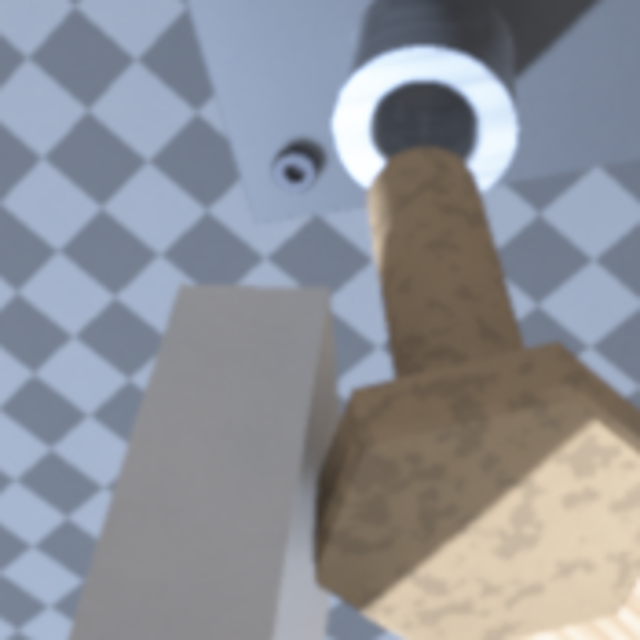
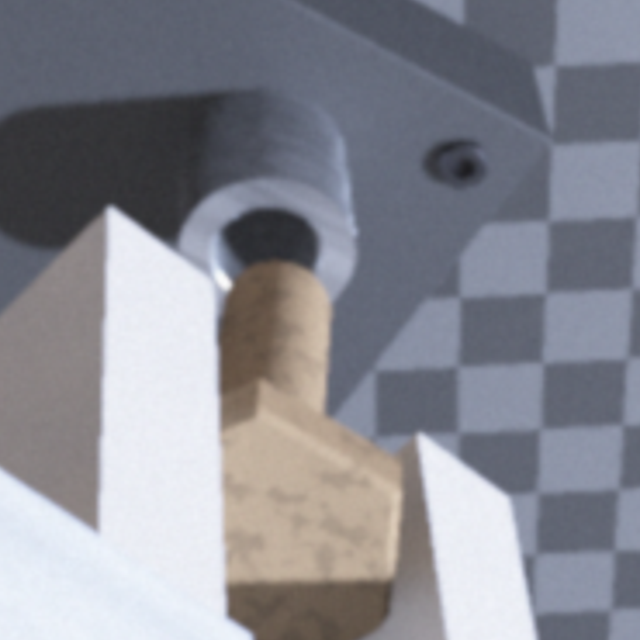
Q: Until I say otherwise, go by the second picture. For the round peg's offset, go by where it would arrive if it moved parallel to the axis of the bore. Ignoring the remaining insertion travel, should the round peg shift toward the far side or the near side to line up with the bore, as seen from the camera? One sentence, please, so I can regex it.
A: It should shift toward the far side.
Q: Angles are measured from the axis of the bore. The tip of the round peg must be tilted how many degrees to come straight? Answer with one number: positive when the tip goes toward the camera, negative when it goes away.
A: +7.9°
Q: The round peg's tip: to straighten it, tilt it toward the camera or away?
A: Toward, by 7.9°.
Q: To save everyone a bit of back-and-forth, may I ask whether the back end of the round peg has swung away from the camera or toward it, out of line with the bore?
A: Toward
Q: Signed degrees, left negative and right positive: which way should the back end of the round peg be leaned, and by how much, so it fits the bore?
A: +4.5°
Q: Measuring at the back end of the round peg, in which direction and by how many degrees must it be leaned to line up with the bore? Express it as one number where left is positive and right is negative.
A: -4.5°
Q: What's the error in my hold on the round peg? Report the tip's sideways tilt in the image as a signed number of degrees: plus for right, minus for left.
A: 4.5°
